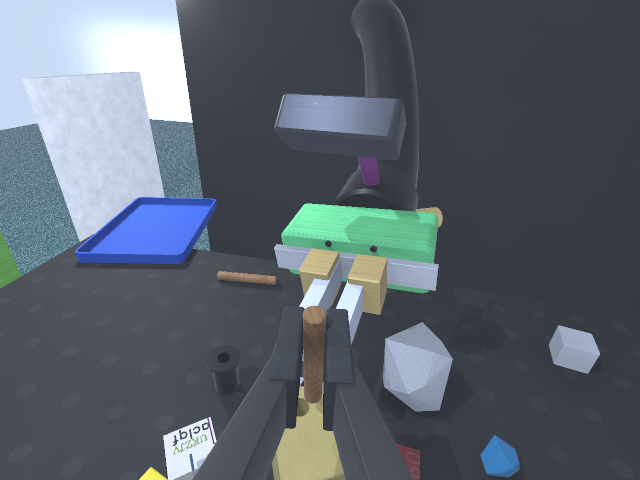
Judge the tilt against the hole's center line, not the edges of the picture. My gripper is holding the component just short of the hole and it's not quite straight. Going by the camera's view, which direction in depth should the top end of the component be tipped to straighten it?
Away from the camera
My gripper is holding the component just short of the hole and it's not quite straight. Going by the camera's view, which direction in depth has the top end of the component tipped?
Toward the camera
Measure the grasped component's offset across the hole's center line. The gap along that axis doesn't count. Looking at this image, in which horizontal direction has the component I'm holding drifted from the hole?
To the right.
